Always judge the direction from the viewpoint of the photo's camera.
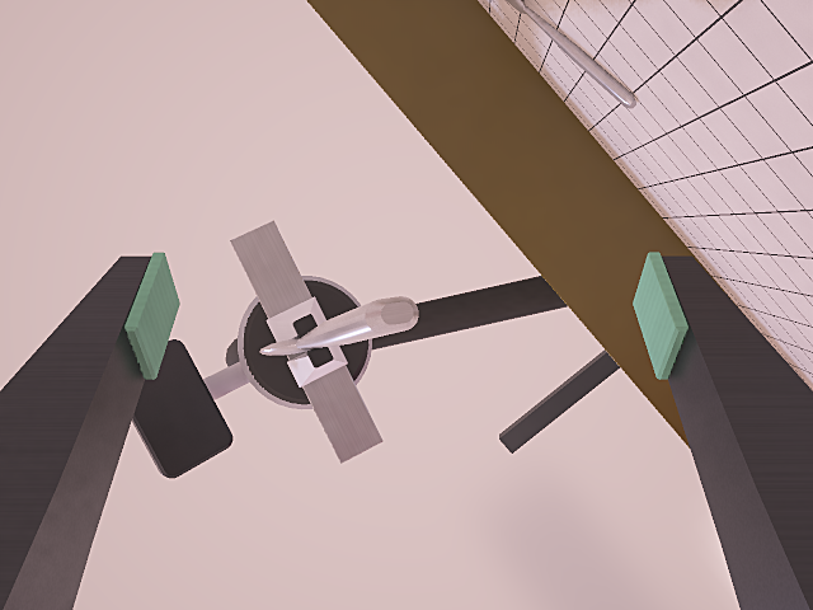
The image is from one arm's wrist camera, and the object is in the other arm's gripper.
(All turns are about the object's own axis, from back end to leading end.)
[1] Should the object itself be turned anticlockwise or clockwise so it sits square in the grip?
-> Anticlockwise
